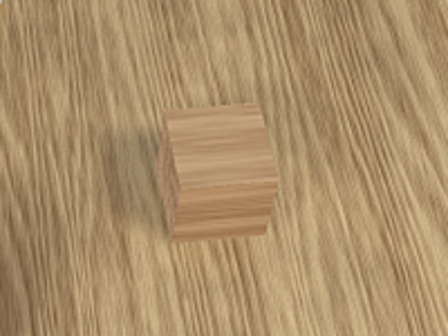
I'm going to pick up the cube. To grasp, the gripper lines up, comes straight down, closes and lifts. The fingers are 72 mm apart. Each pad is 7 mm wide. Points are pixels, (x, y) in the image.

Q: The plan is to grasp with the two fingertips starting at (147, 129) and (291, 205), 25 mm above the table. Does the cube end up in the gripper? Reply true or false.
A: true
